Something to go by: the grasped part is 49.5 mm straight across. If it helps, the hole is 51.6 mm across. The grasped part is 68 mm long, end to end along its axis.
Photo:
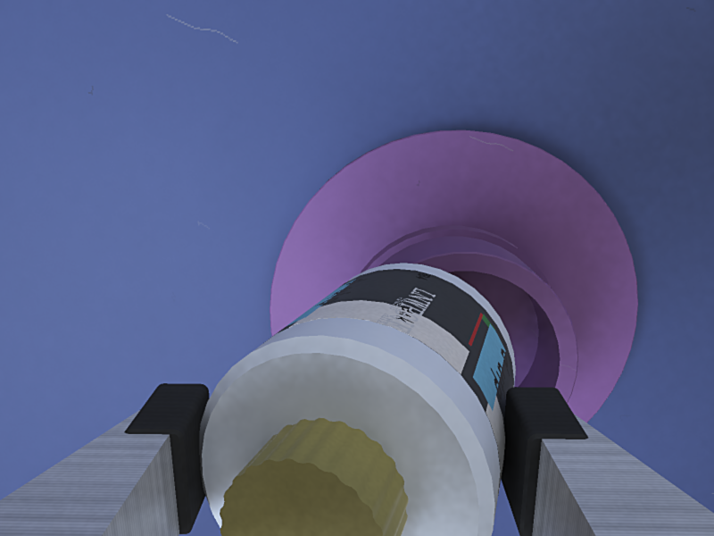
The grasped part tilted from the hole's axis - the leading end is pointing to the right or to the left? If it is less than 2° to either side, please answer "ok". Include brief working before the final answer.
Leading end at (410, 361)
50 mm back along its center line: (343, 471)
If it were straight, that would be at (428, 481)
The difference has a component of 80.7 px to the left
At about 6.11 px/mm, that's 80.7 / 6.11 = 13.2 mm
Its rear end leans asin(13.2 / 50) = 15° that way, so its leading end points to the right
=> Right
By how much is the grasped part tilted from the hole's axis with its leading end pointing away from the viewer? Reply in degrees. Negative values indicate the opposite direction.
5
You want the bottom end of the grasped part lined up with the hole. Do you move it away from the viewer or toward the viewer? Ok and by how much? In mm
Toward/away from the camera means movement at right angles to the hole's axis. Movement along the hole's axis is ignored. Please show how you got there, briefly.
Leading end at (410, 361), hole at (460, 365)
Gap along the axis ≈ 12.0 mm
Pushed straight in, it lands at (408, 343)
Its miss has a component of 34.0 px toward the viewer
Scale that way ≈ 3.57 px/mm
Offset = 34.0 / 3.57 = 9.5 mm
=> Away, 9.5 mm
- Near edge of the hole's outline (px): (438, 274)
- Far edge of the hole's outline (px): (481, 451)
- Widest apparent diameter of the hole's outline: 197 px
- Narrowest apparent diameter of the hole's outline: 181 px
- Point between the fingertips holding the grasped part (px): (356, 432)
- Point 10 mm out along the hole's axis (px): (466, 381)
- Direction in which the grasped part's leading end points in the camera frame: [0.31, -0.22, 0.93]
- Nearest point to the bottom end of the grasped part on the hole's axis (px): (467, 385)
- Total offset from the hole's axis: 15.3 mm
